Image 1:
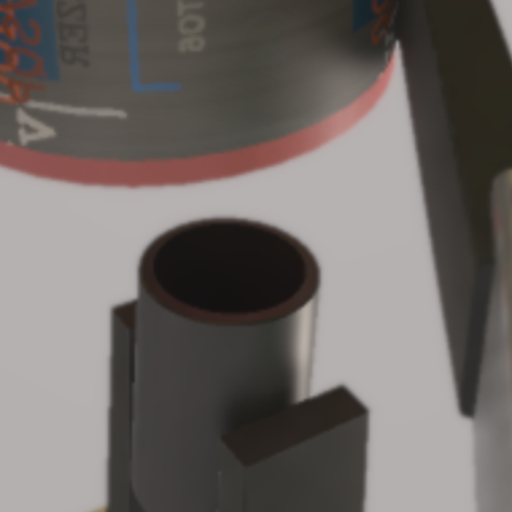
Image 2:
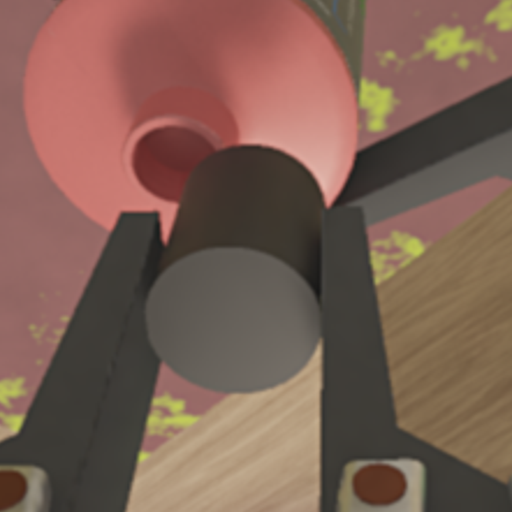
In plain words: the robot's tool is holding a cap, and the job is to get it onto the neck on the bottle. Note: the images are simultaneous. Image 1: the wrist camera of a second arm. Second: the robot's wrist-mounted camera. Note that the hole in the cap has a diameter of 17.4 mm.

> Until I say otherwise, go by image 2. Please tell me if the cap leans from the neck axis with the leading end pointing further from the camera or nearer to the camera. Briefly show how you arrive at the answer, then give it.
Leading end at (253, 209)
20 mm back along its center line: (240, 283)
If it were straight, that would be at (235, 297)
The difference has a component of 13.6 px nearer to the camera
At about 6.22 px/mm, that's 13.6 / 6.22 = 2.2 mm
Its tail end leans asin(2.2 / 20) = 6° that way, so its leading end points further from the camera
Answer: further
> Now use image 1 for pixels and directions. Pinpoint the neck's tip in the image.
(162, 143)
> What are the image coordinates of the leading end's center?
(229, 266)
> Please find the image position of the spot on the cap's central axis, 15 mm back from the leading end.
(223, 375)
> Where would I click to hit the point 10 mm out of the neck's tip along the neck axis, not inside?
(165, 213)
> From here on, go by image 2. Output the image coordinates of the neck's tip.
(176, 165)
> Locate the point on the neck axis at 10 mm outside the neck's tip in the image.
(163, 202)
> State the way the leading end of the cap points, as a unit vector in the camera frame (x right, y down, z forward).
[0.01, -0.50, 0.87]
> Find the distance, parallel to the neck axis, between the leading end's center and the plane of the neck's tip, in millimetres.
9.7 mm
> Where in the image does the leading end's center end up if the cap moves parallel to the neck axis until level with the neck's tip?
(261, 173)
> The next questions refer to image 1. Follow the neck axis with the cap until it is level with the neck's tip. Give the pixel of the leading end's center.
(228, 194)
